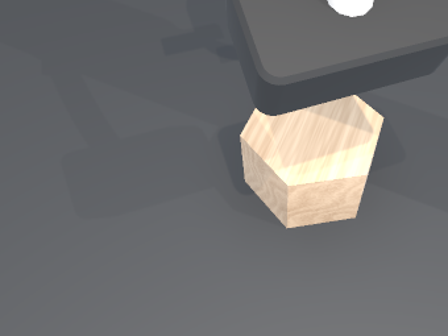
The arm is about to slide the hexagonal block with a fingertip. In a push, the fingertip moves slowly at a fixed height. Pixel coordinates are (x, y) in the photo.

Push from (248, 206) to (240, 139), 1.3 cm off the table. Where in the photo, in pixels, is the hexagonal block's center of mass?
(311, 150)

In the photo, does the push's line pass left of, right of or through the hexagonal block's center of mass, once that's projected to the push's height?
Left of it

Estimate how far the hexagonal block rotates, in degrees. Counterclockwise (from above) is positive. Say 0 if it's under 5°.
-19
